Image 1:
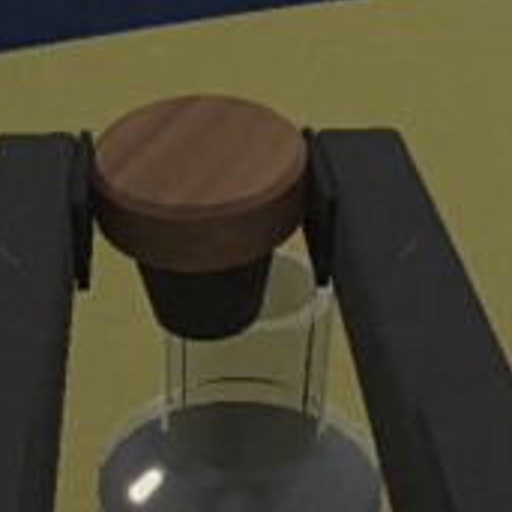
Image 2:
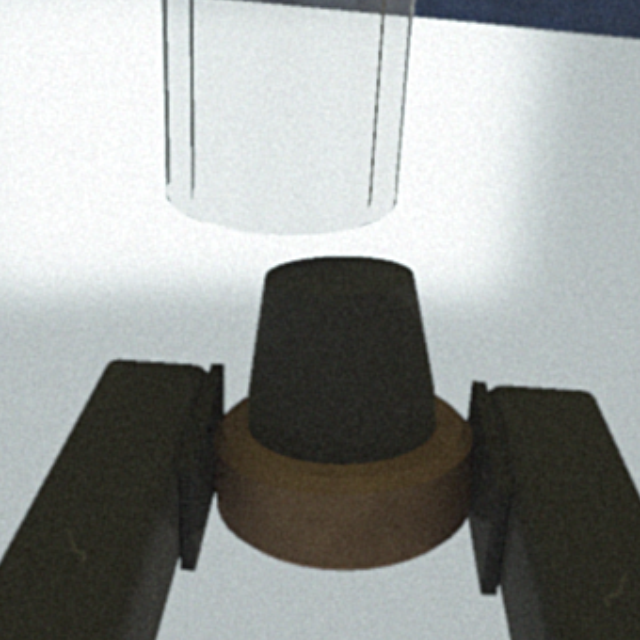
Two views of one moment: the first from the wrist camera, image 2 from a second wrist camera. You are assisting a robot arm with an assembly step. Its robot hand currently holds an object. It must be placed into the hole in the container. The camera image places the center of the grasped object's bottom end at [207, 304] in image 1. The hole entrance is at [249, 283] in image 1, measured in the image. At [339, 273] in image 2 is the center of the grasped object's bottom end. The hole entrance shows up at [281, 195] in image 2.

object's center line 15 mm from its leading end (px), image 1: [200, 205]
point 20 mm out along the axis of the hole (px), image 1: [254, 146]
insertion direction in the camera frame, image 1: [0.02, 0.87, 0.49]
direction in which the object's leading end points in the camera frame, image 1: [0.10, 0.80, 0.60]
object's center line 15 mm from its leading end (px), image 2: [341, 426]
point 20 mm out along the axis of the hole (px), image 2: [276, 371]
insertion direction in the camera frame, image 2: [0.03, -0.92, -0.39]
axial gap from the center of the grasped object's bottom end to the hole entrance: 3.6 mm
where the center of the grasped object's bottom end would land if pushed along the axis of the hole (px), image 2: [341, 235]
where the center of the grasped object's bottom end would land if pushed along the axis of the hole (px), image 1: [207, 328]
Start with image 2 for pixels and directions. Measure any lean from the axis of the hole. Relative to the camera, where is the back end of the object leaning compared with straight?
Toward the camera
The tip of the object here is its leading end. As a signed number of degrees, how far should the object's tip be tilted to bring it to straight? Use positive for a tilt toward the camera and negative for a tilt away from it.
+8°
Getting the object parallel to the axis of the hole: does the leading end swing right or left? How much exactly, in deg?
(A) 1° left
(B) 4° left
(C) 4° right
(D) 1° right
C
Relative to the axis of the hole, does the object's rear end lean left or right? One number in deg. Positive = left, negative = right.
-4
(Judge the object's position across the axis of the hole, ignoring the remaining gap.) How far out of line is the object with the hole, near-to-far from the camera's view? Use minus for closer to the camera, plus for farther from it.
-10.4 mm
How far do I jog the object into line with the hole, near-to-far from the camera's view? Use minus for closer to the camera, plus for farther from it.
+10.4 mm
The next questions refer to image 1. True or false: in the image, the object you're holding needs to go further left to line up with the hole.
False
